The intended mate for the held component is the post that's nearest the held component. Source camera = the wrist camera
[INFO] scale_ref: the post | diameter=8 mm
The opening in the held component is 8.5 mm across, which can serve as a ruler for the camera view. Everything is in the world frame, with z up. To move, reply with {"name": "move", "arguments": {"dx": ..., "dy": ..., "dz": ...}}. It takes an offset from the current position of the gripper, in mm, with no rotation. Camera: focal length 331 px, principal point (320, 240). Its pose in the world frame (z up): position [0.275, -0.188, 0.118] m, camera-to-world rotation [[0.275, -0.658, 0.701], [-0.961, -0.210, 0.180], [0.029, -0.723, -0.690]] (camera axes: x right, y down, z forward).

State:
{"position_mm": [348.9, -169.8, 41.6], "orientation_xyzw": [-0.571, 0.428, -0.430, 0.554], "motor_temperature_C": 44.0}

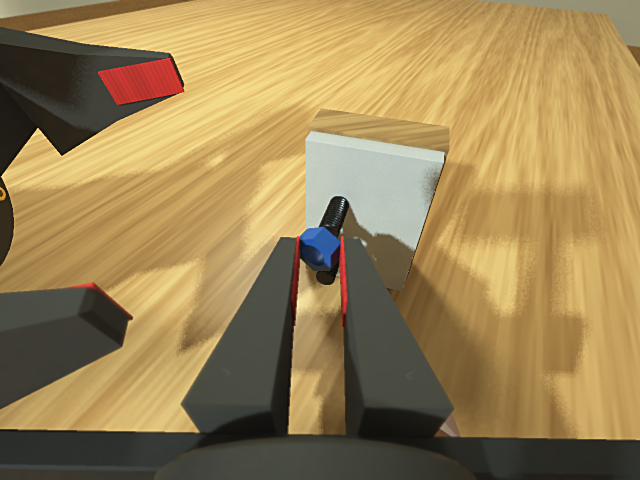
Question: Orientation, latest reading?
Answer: [-0.571, 0.428, -0.430, 0.554]

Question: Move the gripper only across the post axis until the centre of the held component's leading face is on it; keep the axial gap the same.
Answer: {"name": "move", "arguments": {"dx": 0.0, "dy": 0.6, "dz": -2.0}}
